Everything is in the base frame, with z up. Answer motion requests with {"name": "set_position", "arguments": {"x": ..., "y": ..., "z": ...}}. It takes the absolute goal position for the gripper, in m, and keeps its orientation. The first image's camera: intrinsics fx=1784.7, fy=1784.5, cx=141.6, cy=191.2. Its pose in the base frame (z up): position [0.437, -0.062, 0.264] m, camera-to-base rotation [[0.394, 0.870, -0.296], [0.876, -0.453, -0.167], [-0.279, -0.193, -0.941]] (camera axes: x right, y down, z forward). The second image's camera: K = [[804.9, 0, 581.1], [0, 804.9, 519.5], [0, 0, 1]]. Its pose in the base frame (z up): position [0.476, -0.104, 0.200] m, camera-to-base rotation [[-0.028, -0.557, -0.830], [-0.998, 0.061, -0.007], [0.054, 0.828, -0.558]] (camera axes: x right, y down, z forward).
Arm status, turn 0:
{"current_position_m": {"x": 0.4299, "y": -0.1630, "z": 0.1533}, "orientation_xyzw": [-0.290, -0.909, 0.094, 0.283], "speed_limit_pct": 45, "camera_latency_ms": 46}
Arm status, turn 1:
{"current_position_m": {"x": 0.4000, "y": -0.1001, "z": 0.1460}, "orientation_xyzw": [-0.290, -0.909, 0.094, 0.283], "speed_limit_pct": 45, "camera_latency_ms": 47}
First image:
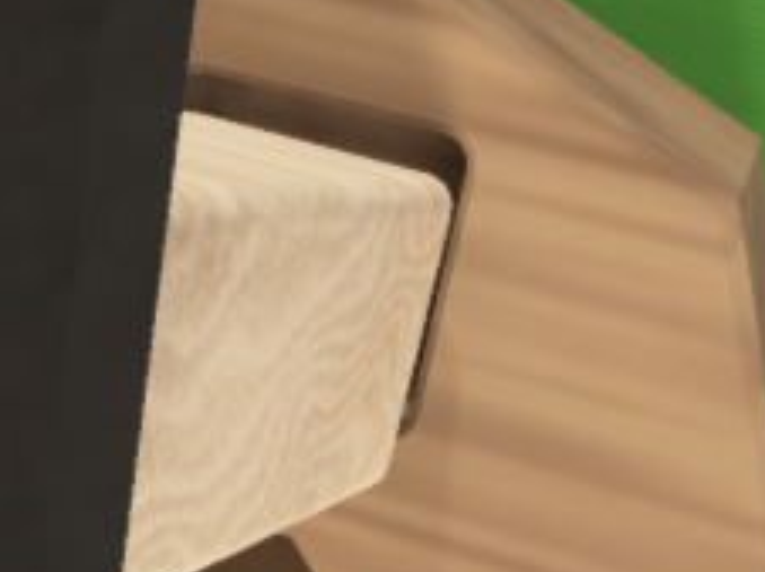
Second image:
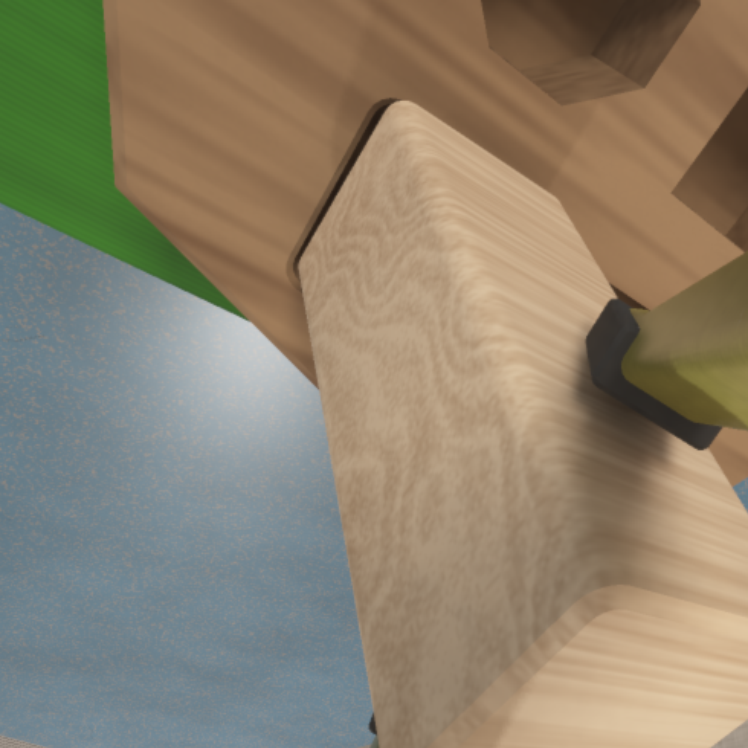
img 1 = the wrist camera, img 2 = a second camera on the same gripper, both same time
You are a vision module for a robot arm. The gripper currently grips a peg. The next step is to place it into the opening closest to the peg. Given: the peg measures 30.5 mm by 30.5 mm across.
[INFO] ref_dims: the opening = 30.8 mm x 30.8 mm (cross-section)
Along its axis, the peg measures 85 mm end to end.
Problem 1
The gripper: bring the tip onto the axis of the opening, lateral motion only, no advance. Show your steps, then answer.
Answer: Now at {"x": 0.4000, "y": -0.1001, "z": 0.1460}
Move by {"x": -0.0029, "y": 0.0012, "z": 0.0011}
x: 0.4000 - 0.0029 = 0.3971
y: -0.1001 + 0.0012 = -0.0989
z: 0.1460 + 0.0011 = 0.1471
Final answer: {"name": "set_position", "arguments": {"x": 0.3971, "y": -0.0989, "z": 0.1471}}

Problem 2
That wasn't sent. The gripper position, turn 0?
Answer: {"x": 0.4299, "y": -0.1630, "z": 0.1533}
